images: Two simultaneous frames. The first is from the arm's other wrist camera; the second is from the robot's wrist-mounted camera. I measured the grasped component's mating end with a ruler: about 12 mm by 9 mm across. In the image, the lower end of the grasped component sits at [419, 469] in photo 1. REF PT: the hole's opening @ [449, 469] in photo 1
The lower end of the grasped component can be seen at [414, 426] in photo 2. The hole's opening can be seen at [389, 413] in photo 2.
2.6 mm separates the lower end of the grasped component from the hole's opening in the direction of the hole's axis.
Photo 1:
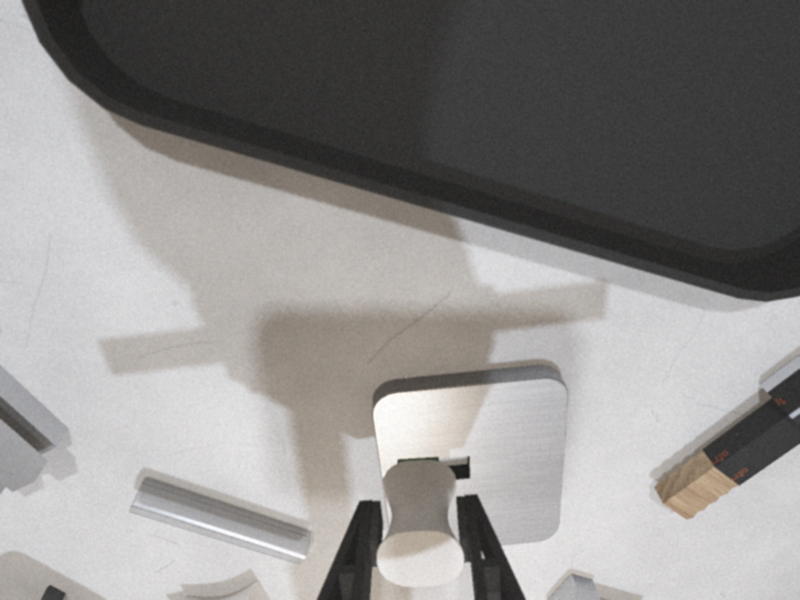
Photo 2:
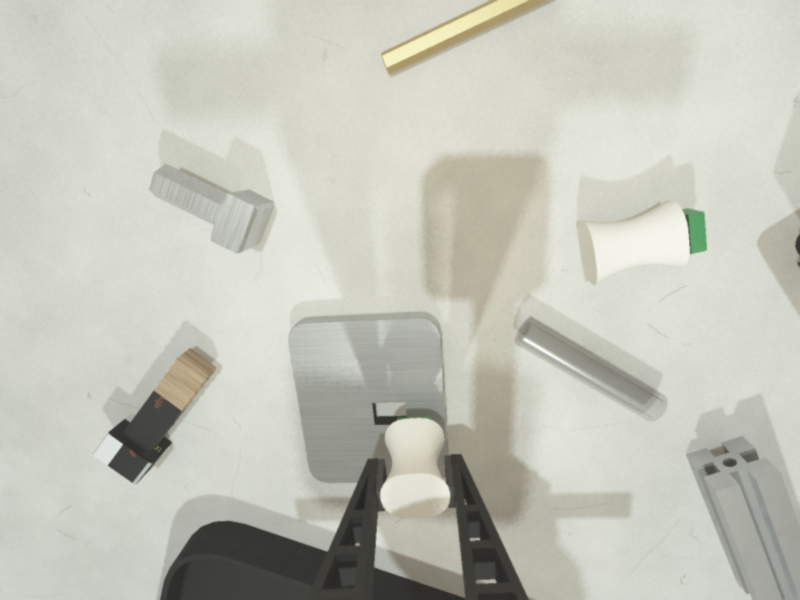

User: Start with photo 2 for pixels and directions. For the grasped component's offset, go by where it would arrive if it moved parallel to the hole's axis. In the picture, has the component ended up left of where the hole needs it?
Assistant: No
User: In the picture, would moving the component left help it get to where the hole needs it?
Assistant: Yes
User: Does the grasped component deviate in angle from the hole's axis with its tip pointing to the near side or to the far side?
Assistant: near side
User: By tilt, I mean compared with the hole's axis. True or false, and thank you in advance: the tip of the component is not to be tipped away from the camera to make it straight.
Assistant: False
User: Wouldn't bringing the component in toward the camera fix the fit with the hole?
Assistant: Yes
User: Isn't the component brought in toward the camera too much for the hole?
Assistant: No
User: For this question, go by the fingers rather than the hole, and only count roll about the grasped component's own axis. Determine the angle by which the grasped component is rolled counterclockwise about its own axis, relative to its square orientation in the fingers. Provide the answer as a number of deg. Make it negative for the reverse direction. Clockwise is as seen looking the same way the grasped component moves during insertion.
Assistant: 0
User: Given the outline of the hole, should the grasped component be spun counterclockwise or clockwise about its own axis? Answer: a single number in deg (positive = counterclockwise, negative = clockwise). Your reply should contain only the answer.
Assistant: 0
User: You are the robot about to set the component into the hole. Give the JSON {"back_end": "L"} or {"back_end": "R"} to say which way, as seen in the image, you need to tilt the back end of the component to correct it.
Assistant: {"back_end": "L"}
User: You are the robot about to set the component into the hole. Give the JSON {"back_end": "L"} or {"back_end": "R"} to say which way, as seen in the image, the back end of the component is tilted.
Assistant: {"back_end": "R"}
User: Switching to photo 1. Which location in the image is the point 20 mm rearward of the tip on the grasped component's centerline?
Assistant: [419, 520]
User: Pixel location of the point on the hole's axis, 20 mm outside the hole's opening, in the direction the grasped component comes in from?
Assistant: [459, 525]
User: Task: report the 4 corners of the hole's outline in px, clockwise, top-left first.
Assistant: [428, 460], [469, 456], [470, 478], [430, 482]
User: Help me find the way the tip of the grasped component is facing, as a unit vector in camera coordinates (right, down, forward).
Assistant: [0.02, -0.39, 0.92]
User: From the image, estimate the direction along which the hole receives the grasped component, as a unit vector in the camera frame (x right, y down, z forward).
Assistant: [-0.05, -0.49, 0.87]
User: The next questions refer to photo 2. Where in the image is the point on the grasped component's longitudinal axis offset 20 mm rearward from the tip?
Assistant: [414, 466]
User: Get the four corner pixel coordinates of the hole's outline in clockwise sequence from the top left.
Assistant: [372, 403], [405, 402], [407, 424], [374, 425]
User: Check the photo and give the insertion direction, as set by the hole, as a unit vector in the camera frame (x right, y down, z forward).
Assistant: [0.09, -0.29, 0.95]
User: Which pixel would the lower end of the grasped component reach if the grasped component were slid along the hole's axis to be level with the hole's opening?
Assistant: [414, 422]
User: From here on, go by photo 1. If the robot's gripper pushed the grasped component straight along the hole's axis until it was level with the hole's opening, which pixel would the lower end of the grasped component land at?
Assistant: [418, 463]
